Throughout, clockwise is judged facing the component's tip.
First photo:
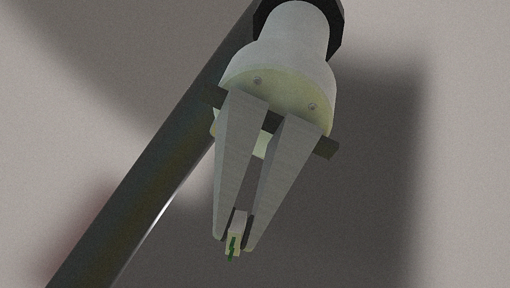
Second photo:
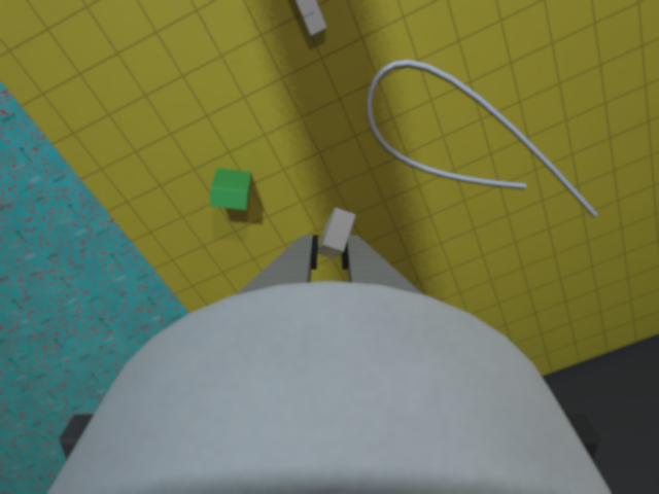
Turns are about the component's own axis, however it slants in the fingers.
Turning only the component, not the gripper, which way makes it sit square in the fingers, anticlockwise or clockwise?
clockwise
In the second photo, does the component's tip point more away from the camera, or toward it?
away
